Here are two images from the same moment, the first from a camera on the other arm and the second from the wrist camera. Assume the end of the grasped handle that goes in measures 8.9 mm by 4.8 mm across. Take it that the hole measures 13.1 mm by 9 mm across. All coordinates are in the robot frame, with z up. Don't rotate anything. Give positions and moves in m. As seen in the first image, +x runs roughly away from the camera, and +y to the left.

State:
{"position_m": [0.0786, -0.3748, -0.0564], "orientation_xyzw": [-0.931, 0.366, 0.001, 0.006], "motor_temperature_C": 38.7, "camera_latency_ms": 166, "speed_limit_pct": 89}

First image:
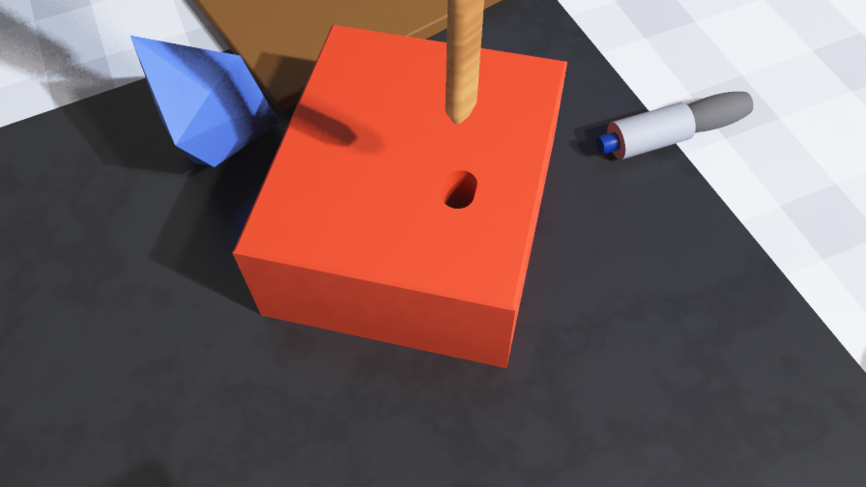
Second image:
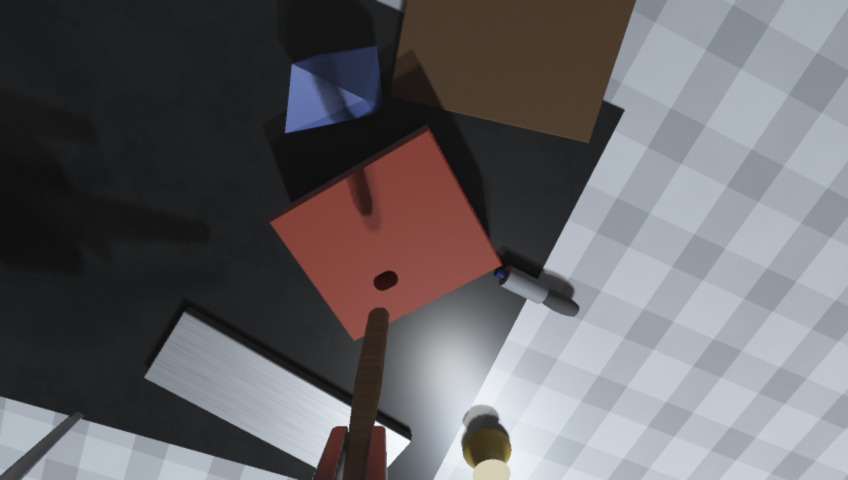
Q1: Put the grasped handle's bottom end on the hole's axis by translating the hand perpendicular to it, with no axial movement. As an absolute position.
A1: [0.0790, -0.3748, -0.0564]
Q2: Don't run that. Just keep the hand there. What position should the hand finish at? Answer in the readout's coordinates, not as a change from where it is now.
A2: [0.0786, -0.3748, -0.0564]
